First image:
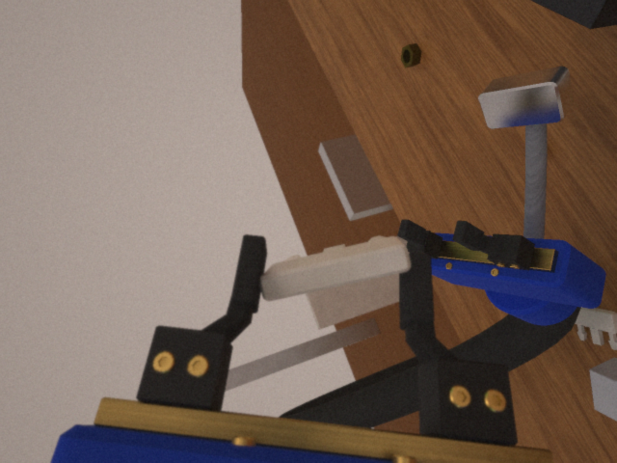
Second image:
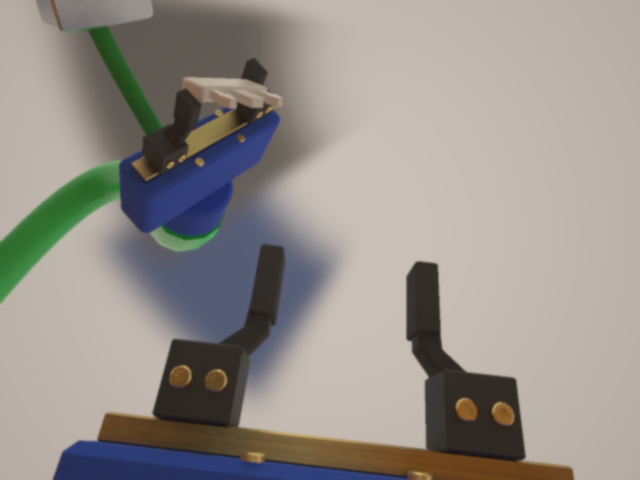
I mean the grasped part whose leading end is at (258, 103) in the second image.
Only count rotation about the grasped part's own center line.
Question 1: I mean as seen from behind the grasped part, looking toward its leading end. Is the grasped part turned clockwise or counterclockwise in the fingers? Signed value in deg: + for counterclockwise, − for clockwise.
20.2
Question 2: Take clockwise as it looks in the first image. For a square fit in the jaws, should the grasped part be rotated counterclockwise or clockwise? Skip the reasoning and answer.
Clockwise
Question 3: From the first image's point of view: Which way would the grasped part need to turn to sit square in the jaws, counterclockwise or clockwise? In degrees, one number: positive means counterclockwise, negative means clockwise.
-20.2
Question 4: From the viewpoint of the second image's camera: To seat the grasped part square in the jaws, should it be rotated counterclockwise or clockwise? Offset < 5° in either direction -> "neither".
Counterclockwise
